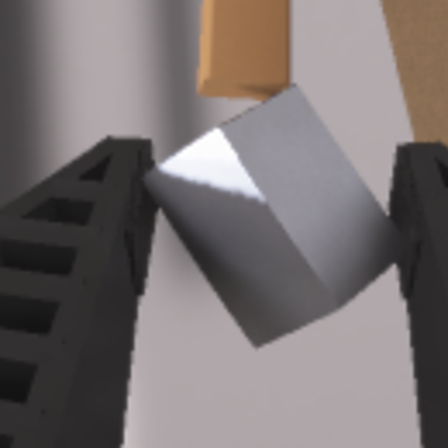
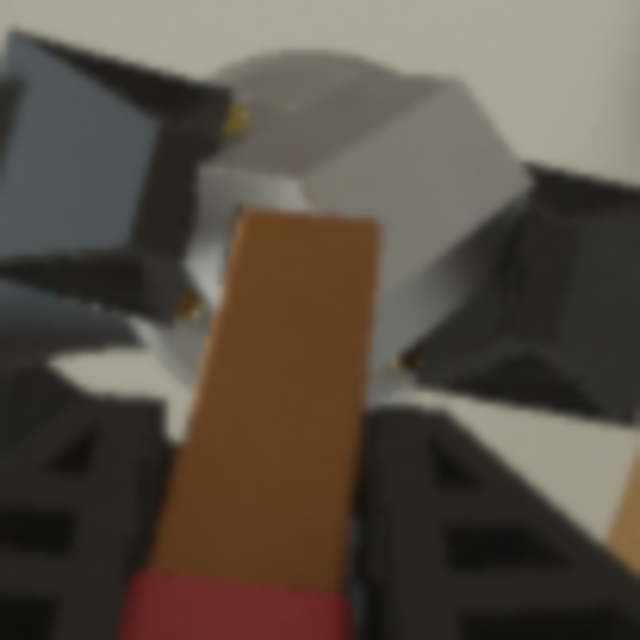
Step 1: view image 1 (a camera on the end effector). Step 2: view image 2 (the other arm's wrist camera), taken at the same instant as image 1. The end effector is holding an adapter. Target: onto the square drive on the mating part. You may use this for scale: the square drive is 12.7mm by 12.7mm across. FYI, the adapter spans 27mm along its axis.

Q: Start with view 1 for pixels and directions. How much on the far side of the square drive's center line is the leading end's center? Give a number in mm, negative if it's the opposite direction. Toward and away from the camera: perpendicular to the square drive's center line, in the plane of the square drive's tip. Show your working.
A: View 1: leading end at [220, 133], square drive at [242, 90]
View 2: leading end at [273, 280], square drive at [309, 268]
Let g be the gap along the axis, d the offset away from view 1's camera, and s the offset to the right in view 1
s ≈ -3.0 mm
In view 1 it looks 6.2 mm out along the axis: 0.97 g + 0.23 d = 6.2
In view 2 it looks -1.9 mm out along the axis: 0.62 g + 0.79 d - 0.03 s = -1.9
Solving: g = 8.6 mm, d = -9.3 mm
Final answer: -9.3
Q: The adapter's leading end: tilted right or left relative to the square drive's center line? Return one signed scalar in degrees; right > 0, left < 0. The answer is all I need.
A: -34
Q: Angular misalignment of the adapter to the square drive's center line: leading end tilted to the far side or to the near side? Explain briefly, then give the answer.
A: If it were straight, the adapter would be seen about 80° from end-on
It's seen about 86° from end-on
Its back end leans 86 - 80 = 6° to the far side, so its leading end points to the near side
Final answer: Near side
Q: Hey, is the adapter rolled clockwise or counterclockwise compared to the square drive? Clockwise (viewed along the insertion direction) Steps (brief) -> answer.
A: Across its leading end, its midline runs from [146, 176] to [292, 88]
Matched to the square drive, that would run from [145, 175] to [290, 91]
So it's rolled about 10° counterclockwise
Final answer: Counterclockwise
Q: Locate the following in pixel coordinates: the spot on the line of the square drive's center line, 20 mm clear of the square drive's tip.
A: [239, 220]
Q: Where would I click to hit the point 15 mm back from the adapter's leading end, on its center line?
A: [280, 223]
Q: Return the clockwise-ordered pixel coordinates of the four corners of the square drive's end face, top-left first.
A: [205, 77], [292, 83], [276, 101], [197, 95]
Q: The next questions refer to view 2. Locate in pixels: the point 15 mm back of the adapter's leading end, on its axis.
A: [367, 217]
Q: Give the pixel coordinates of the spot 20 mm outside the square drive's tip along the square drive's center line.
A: [330, 152]
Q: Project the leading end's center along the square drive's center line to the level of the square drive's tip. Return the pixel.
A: [261, 334]
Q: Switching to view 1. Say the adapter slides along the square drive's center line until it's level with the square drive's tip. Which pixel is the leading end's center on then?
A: [222, 74]
